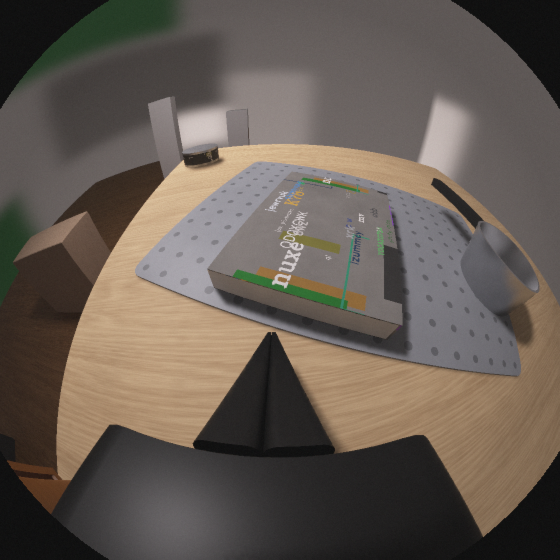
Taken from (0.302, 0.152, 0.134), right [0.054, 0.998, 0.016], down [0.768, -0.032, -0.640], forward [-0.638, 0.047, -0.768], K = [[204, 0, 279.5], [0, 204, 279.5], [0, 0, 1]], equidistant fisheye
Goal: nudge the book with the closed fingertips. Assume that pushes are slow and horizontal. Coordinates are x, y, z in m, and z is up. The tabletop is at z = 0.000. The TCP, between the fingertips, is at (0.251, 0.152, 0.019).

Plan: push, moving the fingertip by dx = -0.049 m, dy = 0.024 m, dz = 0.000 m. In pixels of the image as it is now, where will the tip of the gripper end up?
(301, 274)

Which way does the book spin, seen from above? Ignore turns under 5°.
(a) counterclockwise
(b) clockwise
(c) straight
c
